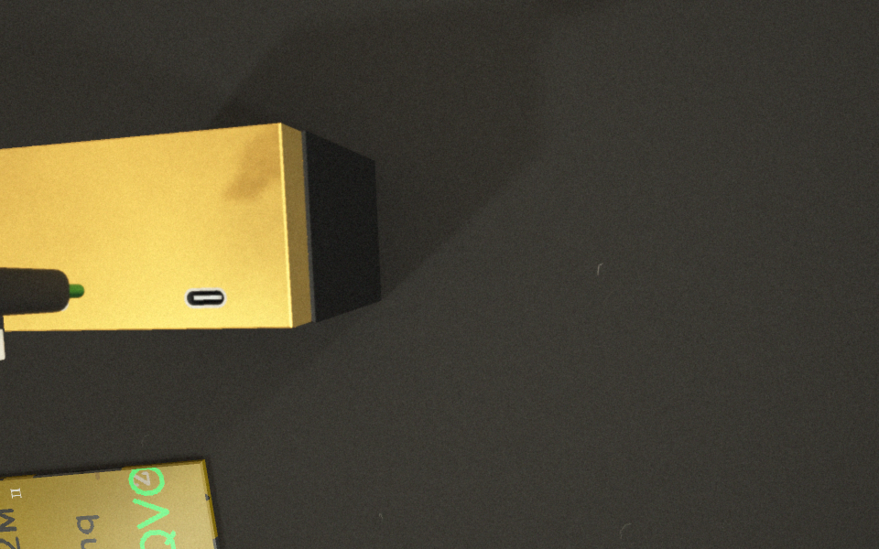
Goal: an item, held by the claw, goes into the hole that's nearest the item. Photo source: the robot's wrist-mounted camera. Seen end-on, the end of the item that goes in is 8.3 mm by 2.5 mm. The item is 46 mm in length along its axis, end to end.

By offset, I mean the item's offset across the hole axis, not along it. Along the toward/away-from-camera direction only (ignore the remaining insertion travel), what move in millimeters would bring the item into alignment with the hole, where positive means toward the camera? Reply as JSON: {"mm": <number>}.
{"mm": 10.7}
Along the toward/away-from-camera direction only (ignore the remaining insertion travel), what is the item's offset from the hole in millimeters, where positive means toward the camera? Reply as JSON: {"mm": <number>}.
{"mm": -10.7}
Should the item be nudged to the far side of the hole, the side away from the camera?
No
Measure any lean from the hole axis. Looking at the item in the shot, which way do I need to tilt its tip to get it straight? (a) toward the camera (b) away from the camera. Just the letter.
a
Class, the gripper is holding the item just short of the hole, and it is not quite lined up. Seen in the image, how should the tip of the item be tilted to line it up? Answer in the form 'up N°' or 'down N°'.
up 4°
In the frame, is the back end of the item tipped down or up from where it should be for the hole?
up
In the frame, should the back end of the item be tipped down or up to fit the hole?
down
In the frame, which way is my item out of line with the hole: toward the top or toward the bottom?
top
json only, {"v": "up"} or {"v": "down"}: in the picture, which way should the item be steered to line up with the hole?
{"v": "down"}
